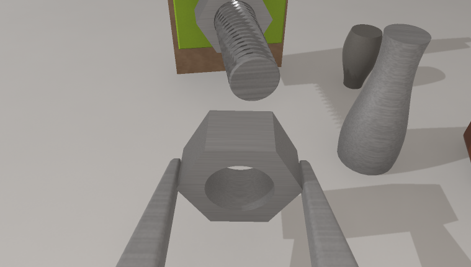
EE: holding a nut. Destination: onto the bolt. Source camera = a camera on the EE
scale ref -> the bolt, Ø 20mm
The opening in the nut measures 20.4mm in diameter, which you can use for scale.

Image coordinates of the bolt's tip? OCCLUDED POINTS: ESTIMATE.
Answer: (255, 80)
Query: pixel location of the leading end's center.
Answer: (240, 148)
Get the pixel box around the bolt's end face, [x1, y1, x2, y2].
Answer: [231, 59, 278, 100]
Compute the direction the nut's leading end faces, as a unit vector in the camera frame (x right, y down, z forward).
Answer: [0.00, -0.67, 0.75]
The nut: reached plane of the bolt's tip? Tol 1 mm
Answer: no
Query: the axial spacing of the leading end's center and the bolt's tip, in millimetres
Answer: 26.5 mm
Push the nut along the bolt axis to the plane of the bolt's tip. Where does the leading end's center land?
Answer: (229, 100)
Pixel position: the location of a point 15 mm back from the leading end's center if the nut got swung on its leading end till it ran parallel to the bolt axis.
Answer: (248, 183)
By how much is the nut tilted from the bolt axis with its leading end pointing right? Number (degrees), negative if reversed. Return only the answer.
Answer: 9.4
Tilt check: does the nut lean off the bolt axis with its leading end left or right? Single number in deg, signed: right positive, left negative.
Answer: 9.4
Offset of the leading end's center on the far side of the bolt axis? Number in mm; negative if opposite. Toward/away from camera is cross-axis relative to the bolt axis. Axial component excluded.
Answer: 5.6
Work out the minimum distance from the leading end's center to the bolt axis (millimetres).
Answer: 12.6 mm
